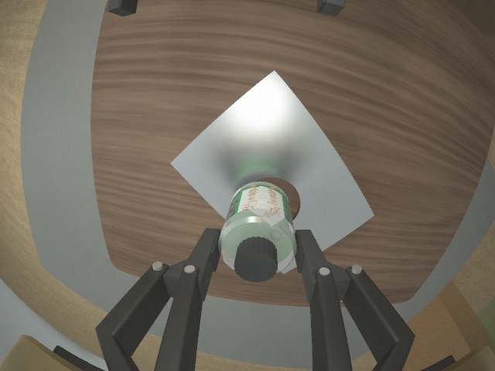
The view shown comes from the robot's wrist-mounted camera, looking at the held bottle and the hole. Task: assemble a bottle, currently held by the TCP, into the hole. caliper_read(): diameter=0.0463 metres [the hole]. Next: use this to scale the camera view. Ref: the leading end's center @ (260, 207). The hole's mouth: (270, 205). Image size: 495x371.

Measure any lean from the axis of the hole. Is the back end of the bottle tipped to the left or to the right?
left
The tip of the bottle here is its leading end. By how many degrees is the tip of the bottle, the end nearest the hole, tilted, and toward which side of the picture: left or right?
2° to the right
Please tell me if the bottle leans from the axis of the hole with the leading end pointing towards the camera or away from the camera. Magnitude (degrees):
0°
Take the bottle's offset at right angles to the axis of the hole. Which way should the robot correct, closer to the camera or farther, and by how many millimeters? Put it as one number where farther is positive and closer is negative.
+3.5 mm
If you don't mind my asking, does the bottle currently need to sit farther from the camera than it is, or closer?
farther
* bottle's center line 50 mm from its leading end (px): (256, 252)
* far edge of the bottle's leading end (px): (261, 229)
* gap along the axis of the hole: 9.0 mm
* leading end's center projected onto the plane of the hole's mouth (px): (260, 201)
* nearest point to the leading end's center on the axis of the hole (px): (271, 211)
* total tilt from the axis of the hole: 2°
